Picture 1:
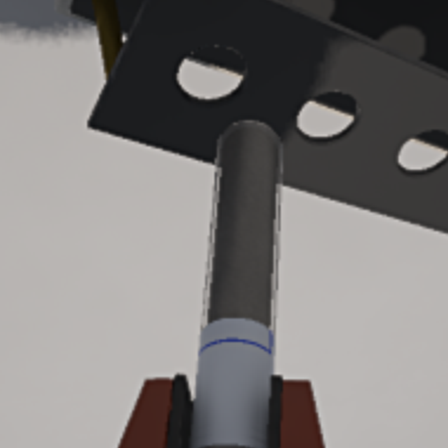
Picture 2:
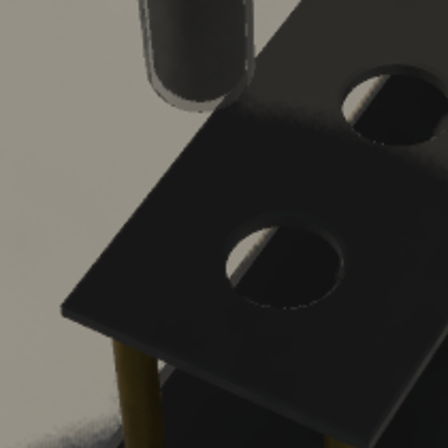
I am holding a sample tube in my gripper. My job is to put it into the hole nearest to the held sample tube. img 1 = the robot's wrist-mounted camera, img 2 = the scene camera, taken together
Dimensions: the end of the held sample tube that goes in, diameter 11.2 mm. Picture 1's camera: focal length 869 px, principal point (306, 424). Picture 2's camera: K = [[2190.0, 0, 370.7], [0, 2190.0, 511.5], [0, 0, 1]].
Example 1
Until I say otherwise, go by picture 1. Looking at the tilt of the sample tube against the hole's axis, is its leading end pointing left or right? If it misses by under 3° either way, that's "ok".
Right
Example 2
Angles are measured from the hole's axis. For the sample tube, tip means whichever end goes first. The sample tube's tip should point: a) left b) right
a
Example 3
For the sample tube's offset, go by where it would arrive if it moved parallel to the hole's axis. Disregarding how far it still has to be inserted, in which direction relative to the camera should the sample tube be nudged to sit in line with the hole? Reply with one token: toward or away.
away
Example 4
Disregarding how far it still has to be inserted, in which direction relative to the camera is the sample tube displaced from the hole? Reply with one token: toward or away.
toward
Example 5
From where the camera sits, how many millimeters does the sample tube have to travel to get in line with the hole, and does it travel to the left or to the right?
3.6 mm, to the left
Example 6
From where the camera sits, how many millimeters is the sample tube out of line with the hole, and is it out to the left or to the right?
3.6 mm, to the right
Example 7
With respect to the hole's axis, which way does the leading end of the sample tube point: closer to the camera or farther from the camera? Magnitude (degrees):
Farther, 2°
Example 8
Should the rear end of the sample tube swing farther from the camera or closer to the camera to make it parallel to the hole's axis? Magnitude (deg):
Farther, 2°
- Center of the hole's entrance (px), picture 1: (213, 77)
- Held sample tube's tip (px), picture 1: (250, 143)
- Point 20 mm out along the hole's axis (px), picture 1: (231, 150)
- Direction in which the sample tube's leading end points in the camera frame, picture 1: [0.02, -0.87, 0.49]
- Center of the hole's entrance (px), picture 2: (284, 258)
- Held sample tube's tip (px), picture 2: (200, 69)
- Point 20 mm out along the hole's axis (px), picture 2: (282, 135)
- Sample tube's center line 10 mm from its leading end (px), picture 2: (196, 16)
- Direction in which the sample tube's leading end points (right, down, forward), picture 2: [-0.04, 0.34, 0.94]
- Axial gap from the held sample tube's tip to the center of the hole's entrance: 27.6 mm
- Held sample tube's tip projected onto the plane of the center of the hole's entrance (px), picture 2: (210, 244)
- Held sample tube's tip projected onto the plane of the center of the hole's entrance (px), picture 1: (222, 39)
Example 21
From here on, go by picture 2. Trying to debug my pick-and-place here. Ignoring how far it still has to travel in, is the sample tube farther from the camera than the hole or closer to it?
Farther
